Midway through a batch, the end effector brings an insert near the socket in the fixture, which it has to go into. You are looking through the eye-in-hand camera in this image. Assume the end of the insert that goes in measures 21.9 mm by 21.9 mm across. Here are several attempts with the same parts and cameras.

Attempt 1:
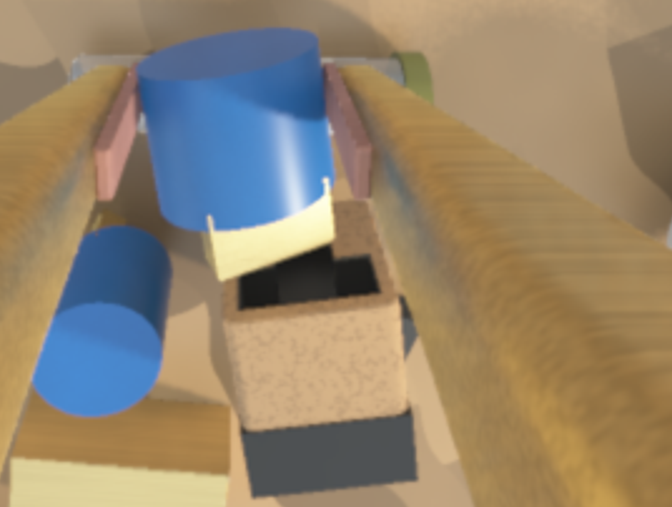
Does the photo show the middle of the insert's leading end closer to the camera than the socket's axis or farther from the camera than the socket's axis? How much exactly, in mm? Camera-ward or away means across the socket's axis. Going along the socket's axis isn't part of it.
3 mm closer
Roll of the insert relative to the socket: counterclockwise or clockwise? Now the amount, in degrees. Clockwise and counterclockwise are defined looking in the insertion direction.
21.1° counterclockwise
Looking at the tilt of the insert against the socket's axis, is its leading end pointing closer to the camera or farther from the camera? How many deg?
6.7° closer
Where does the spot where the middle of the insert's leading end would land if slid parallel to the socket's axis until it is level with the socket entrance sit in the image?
(260, 269)

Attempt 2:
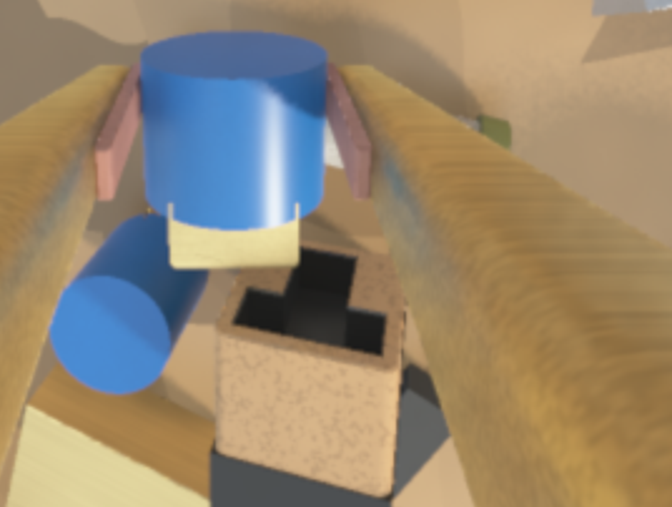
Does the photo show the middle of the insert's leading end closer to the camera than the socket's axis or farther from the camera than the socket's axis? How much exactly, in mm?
4 mm farther
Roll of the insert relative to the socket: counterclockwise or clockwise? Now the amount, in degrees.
16.3° counterclockwise
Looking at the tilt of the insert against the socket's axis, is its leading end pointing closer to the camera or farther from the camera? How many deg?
0.7° closer
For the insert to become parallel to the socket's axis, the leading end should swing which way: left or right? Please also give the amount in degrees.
0.3° left
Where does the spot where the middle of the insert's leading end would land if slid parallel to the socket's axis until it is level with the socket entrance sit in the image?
(234, 275)

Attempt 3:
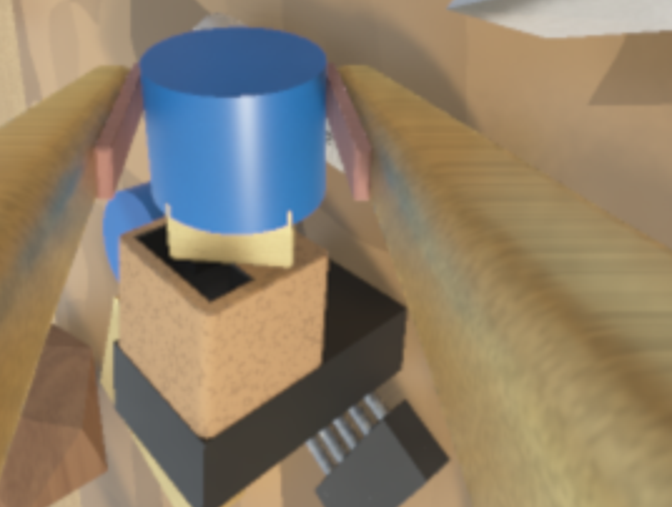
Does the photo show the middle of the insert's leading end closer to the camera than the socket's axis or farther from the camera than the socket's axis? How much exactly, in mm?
3 mm closer
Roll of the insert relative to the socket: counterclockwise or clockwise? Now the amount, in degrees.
41.3° counterclockwise
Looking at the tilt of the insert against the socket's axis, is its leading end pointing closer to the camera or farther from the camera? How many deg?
8.3° farther
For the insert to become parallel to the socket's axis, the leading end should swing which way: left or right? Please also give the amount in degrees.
3.8° left
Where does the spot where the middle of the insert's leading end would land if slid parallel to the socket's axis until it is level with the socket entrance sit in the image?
(239, 252)

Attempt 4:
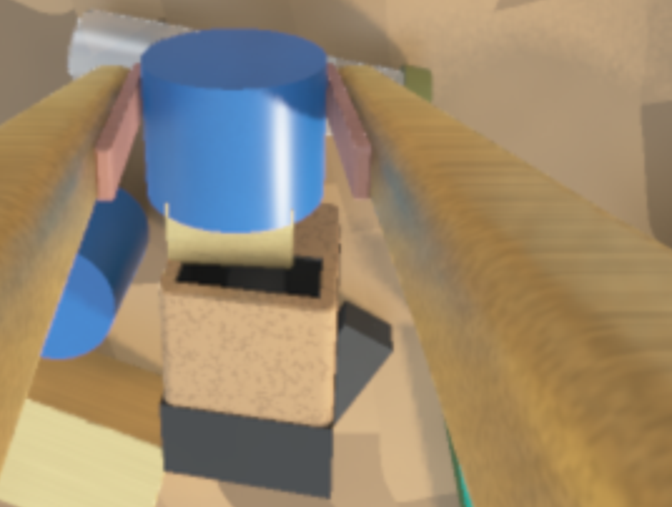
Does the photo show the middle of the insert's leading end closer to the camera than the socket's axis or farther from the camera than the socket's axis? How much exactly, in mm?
1 mm farther
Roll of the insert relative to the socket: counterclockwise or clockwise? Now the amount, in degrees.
4.1° counterclockwise
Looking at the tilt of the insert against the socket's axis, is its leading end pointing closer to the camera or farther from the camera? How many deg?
0.0°
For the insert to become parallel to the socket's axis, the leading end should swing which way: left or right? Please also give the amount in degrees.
0.0°
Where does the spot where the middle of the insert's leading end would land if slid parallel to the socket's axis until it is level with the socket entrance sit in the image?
(236, 240)

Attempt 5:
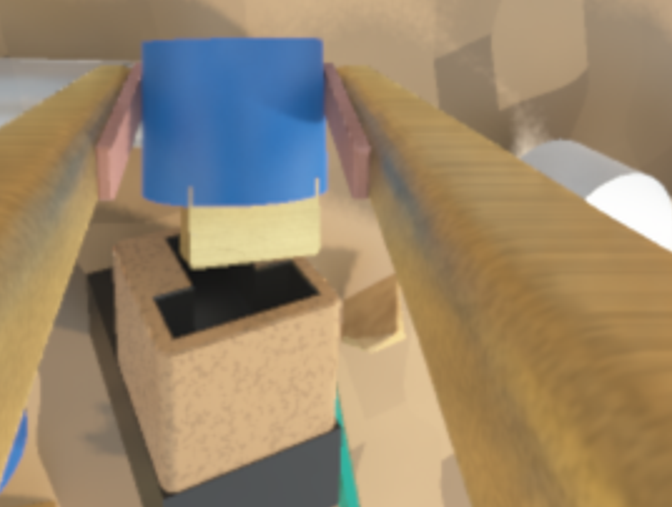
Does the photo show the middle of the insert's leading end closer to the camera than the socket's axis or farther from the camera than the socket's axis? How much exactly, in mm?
1 mm farther
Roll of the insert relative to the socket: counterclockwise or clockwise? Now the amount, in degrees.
6.1° clockwise
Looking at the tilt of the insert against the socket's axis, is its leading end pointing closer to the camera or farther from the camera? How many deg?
19.1° closer
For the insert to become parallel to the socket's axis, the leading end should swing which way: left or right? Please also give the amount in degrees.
0.9° left
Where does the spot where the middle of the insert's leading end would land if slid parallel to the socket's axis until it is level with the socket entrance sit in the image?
(236, 263)

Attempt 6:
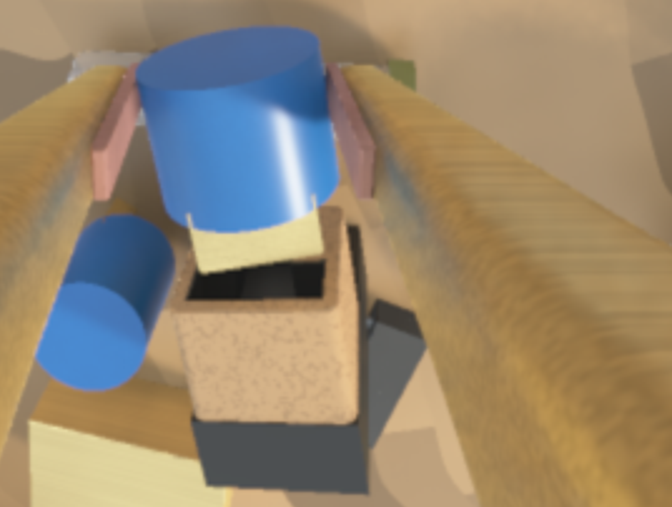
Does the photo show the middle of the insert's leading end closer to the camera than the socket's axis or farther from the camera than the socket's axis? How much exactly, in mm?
3 mm closer
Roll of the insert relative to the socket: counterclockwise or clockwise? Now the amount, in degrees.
10.7° counterclockwise
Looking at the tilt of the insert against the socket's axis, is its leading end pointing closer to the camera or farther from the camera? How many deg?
0.0°
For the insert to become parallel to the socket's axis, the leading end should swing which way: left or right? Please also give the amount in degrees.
0.0°
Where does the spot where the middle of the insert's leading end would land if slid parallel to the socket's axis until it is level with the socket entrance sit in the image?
(266, 262)

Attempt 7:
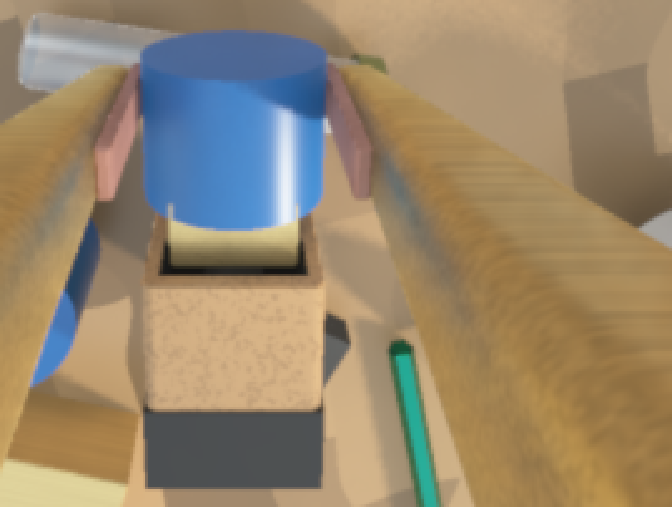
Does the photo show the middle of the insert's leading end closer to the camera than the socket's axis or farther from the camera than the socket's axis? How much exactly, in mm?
0 mm
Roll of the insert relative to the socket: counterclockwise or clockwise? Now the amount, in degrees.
0.0°
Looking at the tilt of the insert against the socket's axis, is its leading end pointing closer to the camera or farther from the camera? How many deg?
0.0°
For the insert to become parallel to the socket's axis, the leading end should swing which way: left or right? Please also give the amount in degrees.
0.0°
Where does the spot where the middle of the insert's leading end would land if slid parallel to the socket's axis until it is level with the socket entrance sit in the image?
(233, 232)

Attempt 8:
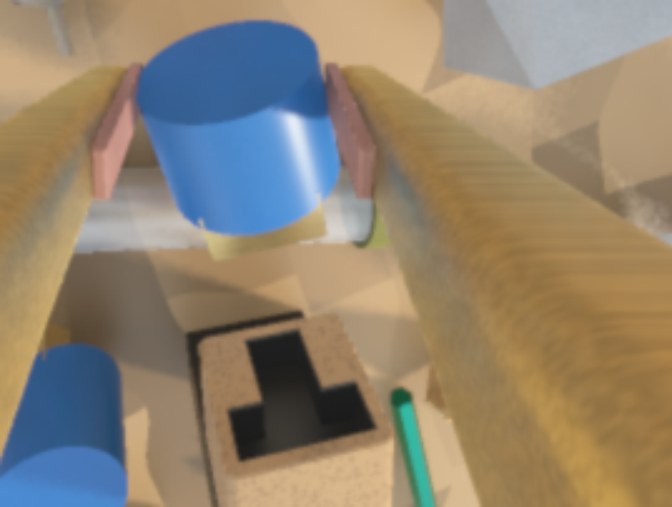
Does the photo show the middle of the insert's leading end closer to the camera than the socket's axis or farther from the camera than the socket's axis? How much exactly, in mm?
14 mm farther
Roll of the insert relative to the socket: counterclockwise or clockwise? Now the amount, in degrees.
9.0° clockwise
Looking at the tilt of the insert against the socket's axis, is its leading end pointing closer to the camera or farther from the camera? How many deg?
13.0° farther
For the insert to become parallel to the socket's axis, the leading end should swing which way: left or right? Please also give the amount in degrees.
9.7° left
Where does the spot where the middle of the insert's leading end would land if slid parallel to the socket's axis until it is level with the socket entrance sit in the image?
(268, 326)
